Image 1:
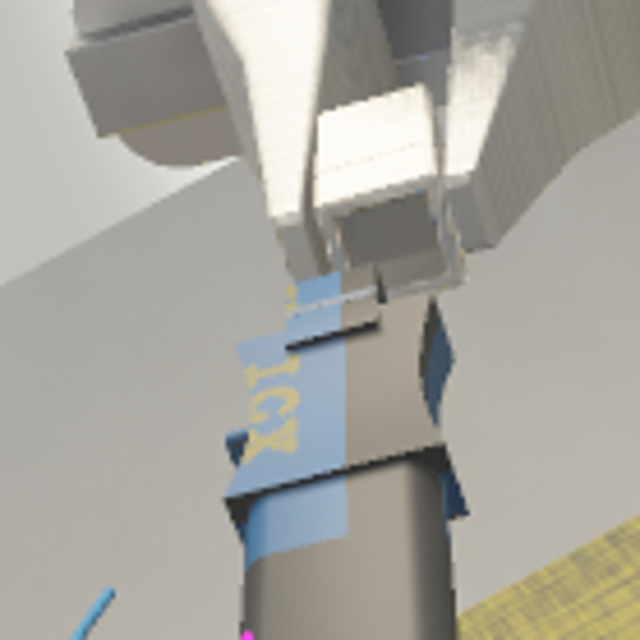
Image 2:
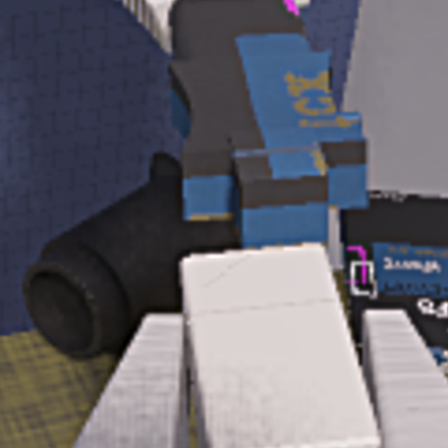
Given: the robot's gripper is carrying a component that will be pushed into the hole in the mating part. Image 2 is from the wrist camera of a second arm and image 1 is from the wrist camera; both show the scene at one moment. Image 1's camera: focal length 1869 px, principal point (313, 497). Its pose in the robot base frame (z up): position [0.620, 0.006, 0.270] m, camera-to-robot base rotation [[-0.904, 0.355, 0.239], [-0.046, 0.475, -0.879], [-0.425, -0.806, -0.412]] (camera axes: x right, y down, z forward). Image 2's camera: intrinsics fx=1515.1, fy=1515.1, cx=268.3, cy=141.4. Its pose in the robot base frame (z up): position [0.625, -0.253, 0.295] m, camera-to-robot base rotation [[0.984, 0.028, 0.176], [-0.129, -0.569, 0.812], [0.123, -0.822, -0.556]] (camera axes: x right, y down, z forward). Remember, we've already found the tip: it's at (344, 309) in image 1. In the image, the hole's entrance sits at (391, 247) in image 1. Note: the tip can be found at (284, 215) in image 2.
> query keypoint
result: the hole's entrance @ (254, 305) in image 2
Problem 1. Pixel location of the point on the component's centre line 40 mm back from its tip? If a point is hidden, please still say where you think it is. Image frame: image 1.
(347, 606)
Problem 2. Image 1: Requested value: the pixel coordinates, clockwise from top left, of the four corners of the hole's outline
(333, 218), (423, 193), (448, 275), (360, 299)
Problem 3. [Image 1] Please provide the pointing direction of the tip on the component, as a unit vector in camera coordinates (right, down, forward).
[0.01, -0.60, 0.80]
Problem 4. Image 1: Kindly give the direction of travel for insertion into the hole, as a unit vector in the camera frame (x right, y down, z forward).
[0.01, -0.53, 0.85]
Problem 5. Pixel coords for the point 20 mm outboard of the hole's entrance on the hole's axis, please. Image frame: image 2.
(226, 178)
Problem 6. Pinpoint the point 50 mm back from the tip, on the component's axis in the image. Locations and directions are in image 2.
(232, 15)
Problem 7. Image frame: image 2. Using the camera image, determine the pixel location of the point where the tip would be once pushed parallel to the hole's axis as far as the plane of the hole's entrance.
(305, 293)
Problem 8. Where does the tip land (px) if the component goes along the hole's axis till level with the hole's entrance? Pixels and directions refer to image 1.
(344, 252)
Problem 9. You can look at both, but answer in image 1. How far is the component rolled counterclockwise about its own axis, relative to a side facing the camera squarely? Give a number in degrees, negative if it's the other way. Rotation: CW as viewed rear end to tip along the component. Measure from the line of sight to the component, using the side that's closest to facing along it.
+17
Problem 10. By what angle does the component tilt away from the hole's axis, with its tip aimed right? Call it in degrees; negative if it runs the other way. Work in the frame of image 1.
0
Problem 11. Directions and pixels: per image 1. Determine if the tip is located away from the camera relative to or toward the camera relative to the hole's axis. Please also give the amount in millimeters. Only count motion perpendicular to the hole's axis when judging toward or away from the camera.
Away, 0.4 mm
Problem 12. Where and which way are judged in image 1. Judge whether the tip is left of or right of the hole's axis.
Left
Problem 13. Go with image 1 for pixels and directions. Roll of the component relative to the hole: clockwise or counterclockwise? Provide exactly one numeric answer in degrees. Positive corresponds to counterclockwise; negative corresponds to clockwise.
0
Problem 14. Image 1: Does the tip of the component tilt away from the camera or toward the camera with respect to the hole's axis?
Toward
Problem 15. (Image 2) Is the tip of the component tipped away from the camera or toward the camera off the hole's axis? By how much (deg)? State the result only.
Toward, 5 degrees
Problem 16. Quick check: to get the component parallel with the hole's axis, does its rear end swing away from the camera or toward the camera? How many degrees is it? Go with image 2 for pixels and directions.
Toward, 5 degrees
